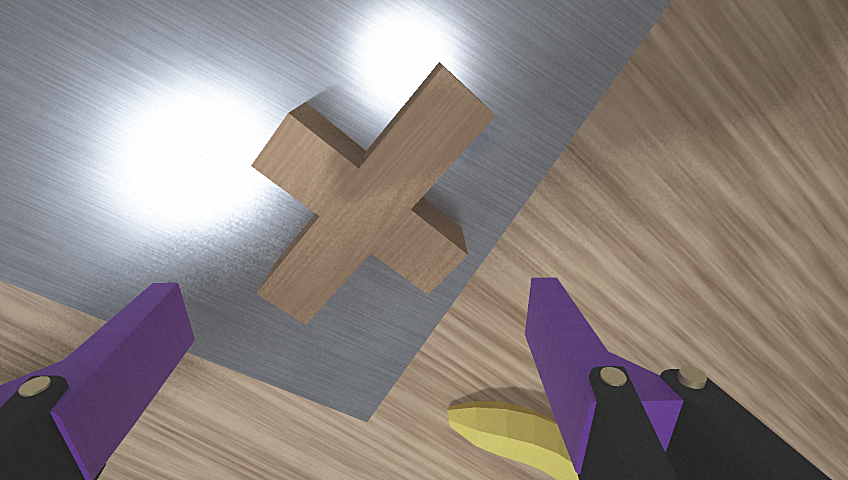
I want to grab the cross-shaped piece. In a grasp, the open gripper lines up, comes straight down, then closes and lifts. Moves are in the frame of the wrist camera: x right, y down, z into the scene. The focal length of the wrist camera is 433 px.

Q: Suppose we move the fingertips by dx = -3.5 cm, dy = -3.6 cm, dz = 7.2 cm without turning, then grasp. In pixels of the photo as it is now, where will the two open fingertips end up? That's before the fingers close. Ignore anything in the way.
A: [196, 206] and [412, 203]

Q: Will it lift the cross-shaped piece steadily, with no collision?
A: No.

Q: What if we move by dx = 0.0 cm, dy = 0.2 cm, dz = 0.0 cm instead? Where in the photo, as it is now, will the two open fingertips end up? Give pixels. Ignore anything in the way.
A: [187, 321] and [527, 316]

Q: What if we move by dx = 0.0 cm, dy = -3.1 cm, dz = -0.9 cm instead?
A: [168, 201] and [536, 197]

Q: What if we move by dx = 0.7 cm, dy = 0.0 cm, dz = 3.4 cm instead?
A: [258, 297] and [525, 293]

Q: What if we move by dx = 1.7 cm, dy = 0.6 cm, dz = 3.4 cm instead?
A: [285, 313] and [551, 309]
